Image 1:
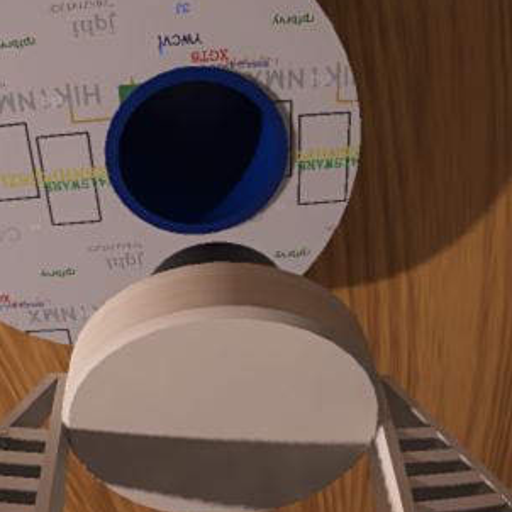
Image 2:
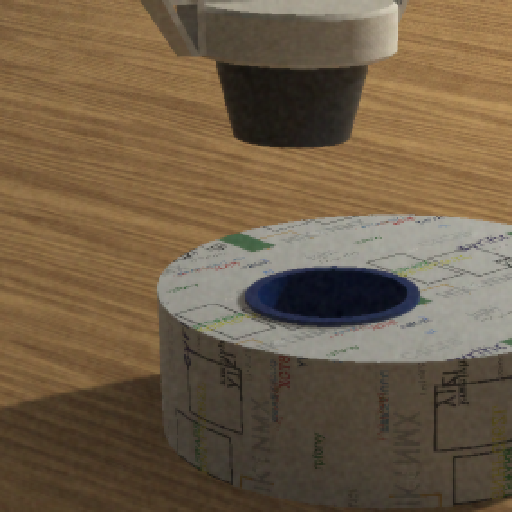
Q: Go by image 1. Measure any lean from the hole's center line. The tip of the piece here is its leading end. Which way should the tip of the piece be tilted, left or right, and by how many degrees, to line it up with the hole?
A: Left, 3 degrees

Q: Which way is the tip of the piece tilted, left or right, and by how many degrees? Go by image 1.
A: Right, 3 degrees

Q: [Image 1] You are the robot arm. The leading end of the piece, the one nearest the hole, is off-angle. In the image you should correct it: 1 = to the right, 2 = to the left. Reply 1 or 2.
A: 2

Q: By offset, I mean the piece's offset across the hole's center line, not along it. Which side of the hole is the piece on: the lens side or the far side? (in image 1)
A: the far side

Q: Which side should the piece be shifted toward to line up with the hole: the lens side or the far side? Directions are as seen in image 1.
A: the lens side

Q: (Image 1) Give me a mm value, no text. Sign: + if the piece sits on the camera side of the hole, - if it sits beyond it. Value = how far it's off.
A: -11.8
